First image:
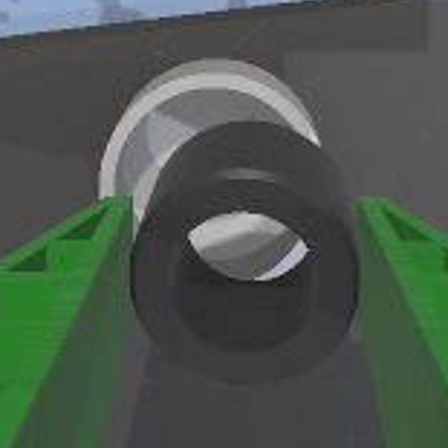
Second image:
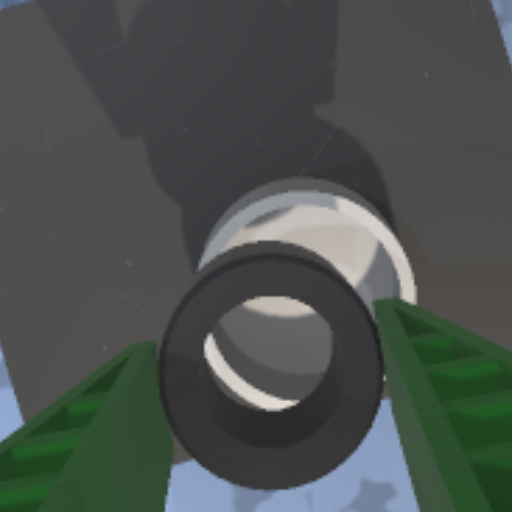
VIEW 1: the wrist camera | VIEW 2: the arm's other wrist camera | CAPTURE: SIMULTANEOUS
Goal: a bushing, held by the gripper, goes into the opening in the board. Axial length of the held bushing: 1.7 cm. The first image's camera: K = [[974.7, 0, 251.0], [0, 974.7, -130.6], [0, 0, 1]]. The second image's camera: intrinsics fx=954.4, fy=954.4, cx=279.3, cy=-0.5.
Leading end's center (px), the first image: (250, 219)
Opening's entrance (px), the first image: (213, 187)
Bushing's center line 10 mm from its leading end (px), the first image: (246, 254)
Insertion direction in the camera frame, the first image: [0.00, 0.02, 1.00]
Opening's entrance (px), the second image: (304, 303)
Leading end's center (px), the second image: (268, 343)
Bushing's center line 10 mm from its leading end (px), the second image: (270, 358)
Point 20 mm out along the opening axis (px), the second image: (308, 346)
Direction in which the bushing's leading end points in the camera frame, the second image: [-0.04, 0.15, 0.99]
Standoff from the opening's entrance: 15.0 mm
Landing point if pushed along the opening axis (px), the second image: (269, 311)
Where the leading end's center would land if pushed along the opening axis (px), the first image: (250, 186)
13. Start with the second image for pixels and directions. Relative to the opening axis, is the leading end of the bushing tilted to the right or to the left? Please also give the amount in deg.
2.2 deg left
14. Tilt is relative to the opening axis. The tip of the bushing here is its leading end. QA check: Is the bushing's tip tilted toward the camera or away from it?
The tip is tilted 7.6° away from the camera.
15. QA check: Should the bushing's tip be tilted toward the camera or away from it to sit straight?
The tip should be tilted 7.6° toward the camera.
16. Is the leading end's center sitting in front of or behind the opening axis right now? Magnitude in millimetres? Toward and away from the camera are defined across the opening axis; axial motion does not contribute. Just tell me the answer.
1.0 mm behind
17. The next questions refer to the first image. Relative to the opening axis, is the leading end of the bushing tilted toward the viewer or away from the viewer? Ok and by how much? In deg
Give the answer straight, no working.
7.4 deg toward
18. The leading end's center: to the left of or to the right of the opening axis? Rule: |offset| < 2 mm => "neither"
Right
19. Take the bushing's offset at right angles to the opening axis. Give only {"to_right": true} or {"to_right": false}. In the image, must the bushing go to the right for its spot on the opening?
{"to_right": false}
